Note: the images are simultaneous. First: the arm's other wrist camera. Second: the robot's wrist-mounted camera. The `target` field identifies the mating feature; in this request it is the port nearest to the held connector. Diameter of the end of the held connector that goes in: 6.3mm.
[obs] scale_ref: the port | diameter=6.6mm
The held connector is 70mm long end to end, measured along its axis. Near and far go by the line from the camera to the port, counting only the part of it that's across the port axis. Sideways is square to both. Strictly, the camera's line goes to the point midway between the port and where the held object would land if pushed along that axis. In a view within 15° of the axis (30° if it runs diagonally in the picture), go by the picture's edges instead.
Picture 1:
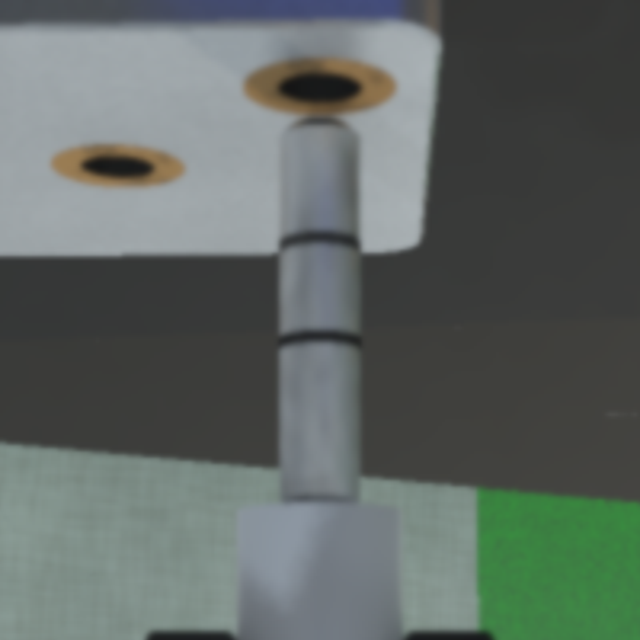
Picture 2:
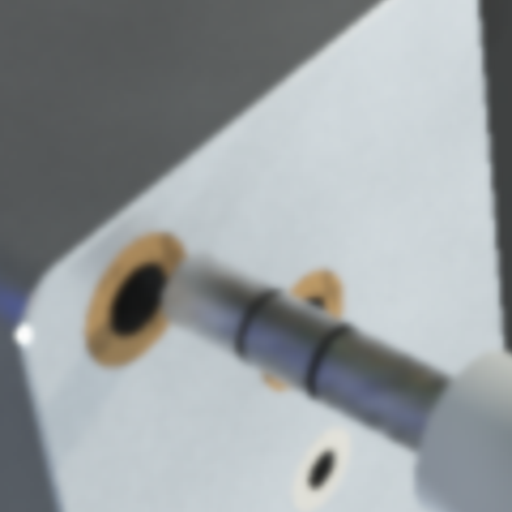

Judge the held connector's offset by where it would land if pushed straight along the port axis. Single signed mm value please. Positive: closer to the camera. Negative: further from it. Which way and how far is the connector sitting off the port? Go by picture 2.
-2.0

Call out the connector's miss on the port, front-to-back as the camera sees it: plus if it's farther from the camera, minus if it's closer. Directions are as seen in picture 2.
+2.0 mm

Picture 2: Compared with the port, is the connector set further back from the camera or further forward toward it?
Further back

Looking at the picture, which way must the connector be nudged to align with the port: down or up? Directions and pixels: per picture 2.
Down

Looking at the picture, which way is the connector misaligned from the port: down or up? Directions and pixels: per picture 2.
Up

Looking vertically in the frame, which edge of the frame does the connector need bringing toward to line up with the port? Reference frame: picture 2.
The bottom edge
